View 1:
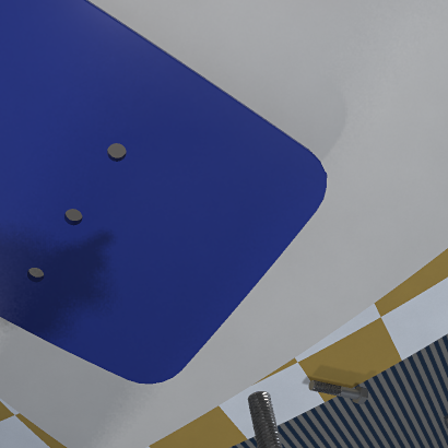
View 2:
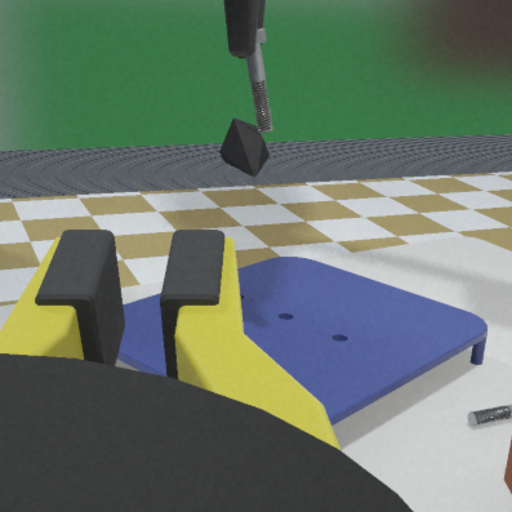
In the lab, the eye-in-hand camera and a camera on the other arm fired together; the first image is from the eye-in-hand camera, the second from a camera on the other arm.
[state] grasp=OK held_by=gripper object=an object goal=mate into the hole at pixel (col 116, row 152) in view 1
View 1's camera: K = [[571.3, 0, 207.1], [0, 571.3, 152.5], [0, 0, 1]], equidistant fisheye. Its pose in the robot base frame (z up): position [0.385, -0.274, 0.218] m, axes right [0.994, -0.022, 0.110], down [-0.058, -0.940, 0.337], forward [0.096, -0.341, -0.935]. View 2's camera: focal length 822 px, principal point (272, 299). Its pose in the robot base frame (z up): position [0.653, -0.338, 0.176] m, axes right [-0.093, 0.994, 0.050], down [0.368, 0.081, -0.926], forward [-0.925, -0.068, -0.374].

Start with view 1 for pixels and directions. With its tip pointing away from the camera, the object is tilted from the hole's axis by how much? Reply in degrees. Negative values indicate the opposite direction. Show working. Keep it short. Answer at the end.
If it were straight, the object would be seen about 46° from end-on
It's seen about 57° from end-on
Its tail end leans 57 - 46 = 11° away from the camera, so its tip points towards the camera
So: -11

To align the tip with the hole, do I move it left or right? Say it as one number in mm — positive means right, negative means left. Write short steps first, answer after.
Tip at (258, 397), hole at (116, 152)
Gap along the axis ≈ 80.1 mm
Pushed straight in, it lands at (213, 227)
Its miss has a component of 88.6 px right
Scale that way ≈ 3.12 px/mm
Offset = 88.6 / 3.12 = 28.4 mm
So: -28.4

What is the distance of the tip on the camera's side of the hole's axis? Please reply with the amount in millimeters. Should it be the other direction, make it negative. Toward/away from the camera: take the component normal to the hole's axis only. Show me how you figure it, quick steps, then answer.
View 1: tip at (258, 397), hole at (116, 152)
View 2: tip at (265, 130), hole at (339, 338)
Let g be the gap along the axis, d the offset away from view 1's camera, and s the offset to the right in view 1
s ≈ 28.4 mm
In view 1 it looks 48.3 mm out along the axis: 0.34 g + 0.91 d - 0.22 s = 48.3
In view 2 it looks 60.5 mm out along the axis: 0.91 g - 0.03 d - 0.41 s = 60.5
Solving: g = 80.3 mm, d = 30.0 mm
So: -30.0
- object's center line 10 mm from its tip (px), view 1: (267, 435)
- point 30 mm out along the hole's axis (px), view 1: (112, 190)
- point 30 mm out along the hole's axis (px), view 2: (346, 261)
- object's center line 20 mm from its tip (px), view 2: (255, 63)
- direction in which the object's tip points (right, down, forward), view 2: [0.15, 0.92, 0.36]
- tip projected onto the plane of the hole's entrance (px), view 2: (254, 367)
